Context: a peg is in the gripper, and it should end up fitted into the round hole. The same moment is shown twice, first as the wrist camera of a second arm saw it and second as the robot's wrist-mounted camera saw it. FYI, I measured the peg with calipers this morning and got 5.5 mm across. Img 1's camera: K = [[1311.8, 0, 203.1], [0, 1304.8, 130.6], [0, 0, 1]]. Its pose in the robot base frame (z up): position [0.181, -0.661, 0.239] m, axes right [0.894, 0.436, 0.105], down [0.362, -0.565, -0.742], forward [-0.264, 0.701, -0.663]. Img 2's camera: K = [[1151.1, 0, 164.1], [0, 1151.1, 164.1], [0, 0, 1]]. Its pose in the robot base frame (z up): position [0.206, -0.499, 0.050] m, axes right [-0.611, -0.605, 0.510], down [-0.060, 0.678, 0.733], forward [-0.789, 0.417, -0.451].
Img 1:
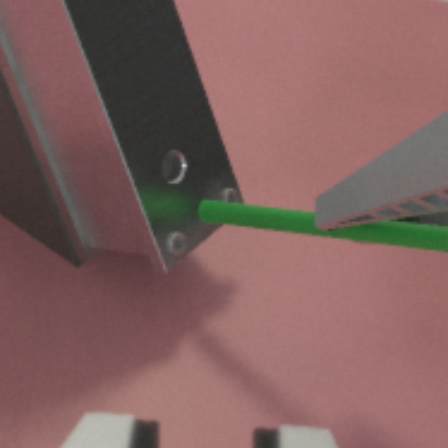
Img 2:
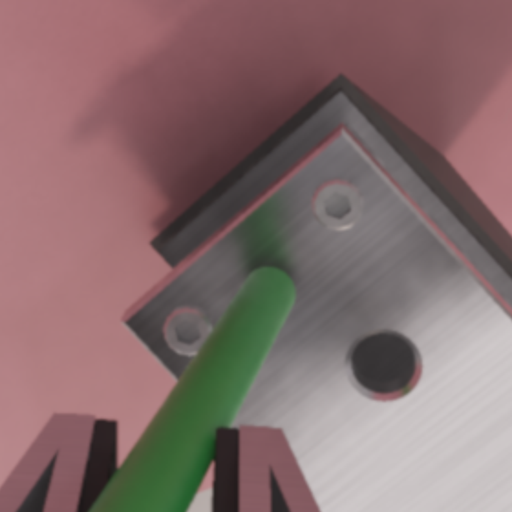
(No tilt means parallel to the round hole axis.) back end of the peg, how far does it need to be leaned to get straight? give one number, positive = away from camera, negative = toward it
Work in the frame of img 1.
-7°
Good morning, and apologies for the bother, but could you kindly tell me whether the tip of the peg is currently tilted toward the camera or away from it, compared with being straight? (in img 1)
Toward
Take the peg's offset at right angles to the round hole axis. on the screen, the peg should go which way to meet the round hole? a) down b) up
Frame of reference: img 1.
b
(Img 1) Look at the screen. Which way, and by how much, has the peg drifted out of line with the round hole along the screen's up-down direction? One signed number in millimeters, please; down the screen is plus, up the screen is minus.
+10.0 mm
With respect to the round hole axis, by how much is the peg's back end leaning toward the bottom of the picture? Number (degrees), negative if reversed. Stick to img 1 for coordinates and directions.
1
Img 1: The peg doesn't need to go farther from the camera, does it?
No, it doesn't.
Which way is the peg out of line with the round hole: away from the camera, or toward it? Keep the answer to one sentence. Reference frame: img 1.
It is out of line away from the camera.
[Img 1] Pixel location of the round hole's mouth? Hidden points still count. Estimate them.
(173, 166)
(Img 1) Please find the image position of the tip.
(204, 210)
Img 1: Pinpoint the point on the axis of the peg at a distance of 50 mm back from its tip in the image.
(384, 232)
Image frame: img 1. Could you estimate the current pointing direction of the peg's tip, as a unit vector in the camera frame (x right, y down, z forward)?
[-0.80, -0.06, 0.60]
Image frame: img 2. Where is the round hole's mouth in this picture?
(383, 365)
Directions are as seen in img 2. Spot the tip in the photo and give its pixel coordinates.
(269, 292)
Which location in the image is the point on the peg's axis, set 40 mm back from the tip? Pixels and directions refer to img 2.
(172, 457)
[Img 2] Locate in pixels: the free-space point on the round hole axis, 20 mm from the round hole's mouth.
(392, 448)
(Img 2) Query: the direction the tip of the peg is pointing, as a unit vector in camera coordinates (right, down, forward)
[0.26, -0.19, 0.95]
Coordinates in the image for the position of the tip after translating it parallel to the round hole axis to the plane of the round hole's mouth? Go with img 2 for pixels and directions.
(270, 288)
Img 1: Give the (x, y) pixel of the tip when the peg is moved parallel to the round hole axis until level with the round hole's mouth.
(200, 210)
